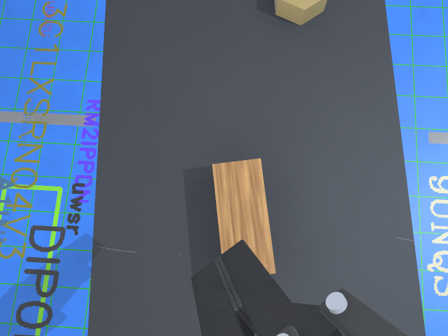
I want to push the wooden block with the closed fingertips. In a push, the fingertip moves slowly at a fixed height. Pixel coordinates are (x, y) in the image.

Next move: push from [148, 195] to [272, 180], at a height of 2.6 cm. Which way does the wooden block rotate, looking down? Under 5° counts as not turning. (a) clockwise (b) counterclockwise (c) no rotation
a
